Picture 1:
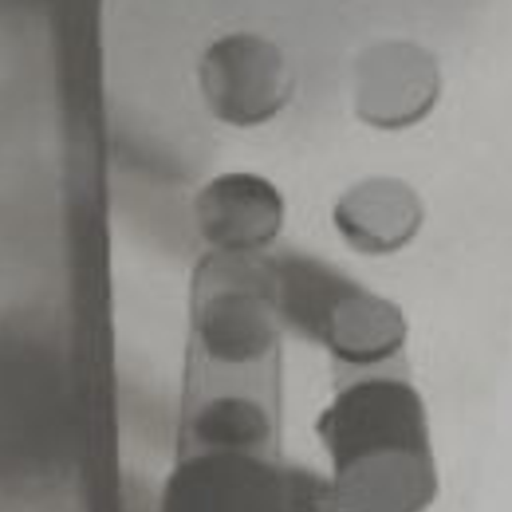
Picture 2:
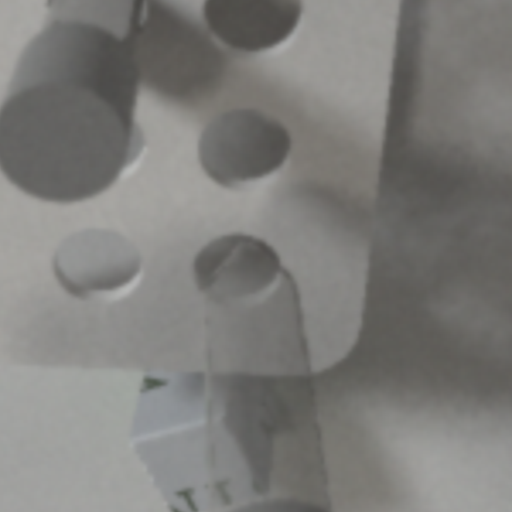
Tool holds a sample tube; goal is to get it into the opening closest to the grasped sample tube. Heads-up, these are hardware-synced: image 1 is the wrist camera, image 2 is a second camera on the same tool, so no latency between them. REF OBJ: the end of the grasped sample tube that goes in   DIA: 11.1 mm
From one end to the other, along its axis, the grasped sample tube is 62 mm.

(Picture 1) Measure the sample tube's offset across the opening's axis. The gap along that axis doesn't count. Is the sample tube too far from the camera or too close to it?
Too close to the camera, by 5.5 mm.
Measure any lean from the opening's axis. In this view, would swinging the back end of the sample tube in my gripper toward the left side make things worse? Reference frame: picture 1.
Yes
